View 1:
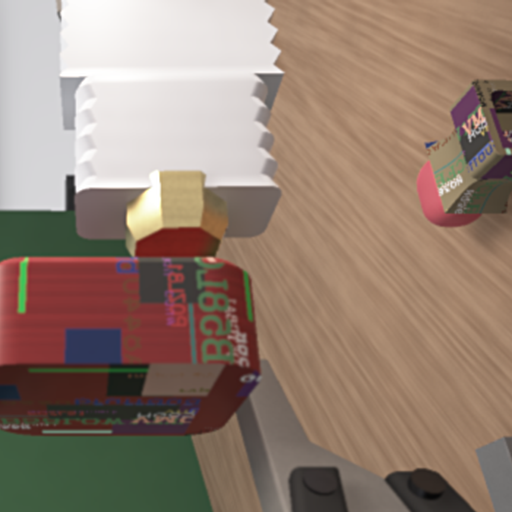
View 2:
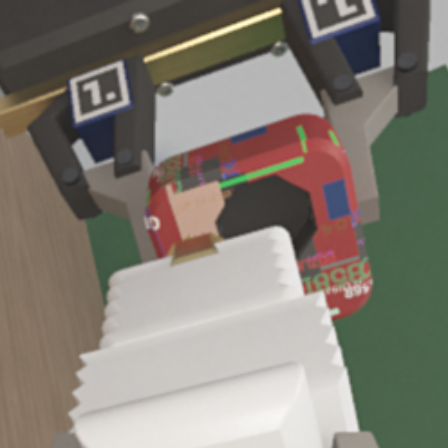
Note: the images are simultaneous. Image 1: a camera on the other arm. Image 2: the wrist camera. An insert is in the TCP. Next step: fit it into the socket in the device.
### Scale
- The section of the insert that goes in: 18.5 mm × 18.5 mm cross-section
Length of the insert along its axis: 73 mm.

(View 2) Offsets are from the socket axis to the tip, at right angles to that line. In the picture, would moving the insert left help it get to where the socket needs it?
No

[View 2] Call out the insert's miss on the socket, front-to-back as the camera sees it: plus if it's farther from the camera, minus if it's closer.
+3.3 mm

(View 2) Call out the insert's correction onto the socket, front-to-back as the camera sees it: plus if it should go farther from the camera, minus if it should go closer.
-3.3 mm

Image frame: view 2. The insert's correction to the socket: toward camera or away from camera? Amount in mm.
Toward camera, 3.3 mm.
